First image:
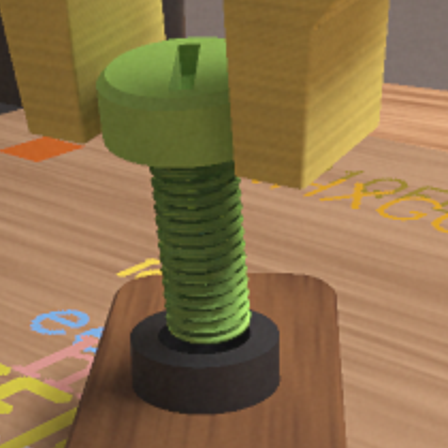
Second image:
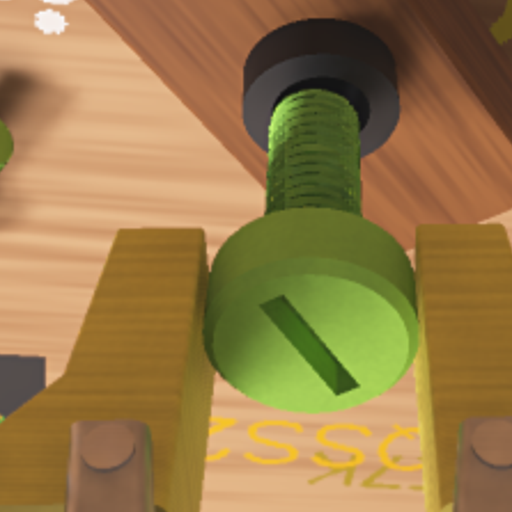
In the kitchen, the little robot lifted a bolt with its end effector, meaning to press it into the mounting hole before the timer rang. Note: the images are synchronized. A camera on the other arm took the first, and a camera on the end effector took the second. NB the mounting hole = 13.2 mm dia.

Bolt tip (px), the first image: (208, 322)
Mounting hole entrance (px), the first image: (204, 334)
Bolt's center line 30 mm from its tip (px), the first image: (190, 125)
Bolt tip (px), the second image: (315, 123)
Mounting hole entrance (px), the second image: (321, 112)
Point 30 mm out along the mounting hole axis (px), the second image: (328, 299)
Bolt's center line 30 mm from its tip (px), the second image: (311, 289)
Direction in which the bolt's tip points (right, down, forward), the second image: [0.01, -0.49, 0.87]
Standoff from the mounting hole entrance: 2.0 mm
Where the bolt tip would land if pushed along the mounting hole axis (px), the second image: (314, 112)
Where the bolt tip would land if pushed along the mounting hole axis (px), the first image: (209, 335)
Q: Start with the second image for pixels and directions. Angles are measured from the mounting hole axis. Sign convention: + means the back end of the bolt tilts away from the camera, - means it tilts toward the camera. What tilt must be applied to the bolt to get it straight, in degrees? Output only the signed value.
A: +8
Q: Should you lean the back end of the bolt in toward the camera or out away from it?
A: away
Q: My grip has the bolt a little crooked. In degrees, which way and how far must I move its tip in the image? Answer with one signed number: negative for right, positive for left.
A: 2°
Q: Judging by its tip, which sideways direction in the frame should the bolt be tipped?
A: Left
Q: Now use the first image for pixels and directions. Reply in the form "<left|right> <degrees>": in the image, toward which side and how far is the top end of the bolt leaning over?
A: left 3
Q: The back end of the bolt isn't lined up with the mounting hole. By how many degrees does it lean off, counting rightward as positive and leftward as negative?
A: -3°
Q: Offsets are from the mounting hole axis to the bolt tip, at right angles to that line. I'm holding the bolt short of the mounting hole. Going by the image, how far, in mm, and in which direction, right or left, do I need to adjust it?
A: 0.7 mm, left
